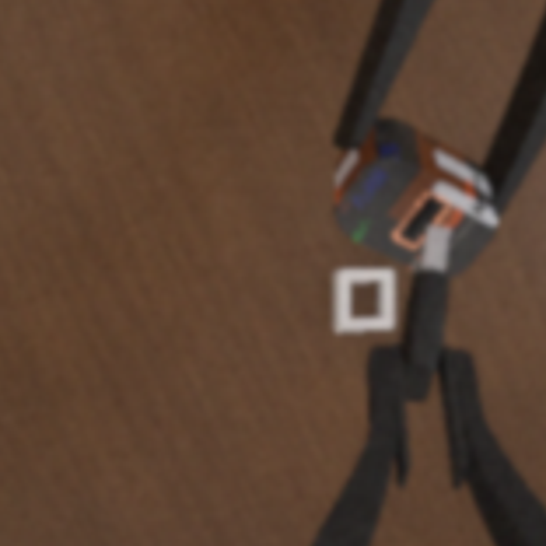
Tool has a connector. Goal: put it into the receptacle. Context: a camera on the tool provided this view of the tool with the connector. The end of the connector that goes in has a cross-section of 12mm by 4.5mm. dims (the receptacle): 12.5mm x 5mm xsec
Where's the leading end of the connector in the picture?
[434, 246]

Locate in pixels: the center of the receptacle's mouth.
[421, 220]

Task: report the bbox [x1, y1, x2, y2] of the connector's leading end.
[418, 223, 450, 267]

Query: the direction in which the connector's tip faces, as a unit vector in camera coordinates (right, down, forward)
[0.26, -0.62, 0.74]

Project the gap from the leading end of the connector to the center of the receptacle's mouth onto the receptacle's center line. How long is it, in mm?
12 mm

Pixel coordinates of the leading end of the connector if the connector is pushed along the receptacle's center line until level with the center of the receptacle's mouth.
[429, 213]

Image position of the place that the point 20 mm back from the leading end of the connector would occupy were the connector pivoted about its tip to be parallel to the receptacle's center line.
[443, 310]

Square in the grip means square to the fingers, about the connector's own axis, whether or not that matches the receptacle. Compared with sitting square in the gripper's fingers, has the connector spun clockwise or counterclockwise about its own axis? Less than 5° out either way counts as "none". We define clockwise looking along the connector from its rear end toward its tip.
none

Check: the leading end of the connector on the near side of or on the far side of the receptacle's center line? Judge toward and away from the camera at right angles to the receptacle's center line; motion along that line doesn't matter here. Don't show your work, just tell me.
near side

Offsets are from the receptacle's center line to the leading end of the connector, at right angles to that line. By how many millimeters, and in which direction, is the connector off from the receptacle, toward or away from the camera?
2 mm toward the camera

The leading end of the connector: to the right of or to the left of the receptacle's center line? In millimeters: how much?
right, 2 mm

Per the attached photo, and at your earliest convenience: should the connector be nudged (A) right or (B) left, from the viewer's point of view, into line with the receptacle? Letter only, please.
B

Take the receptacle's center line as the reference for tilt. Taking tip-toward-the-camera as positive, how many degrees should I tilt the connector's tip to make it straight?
-10 degrees

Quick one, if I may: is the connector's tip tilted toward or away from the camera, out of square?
Toward

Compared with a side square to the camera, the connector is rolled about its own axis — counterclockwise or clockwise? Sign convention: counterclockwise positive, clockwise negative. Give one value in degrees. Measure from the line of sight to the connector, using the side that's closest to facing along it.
-4

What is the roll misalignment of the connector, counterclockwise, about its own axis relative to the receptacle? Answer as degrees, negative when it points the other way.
27

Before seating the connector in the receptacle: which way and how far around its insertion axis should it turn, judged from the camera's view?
clockwise 27°

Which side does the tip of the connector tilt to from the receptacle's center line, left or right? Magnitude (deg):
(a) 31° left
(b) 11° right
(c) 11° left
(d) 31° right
b

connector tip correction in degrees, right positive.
-11

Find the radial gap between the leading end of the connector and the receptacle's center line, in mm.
2 mm
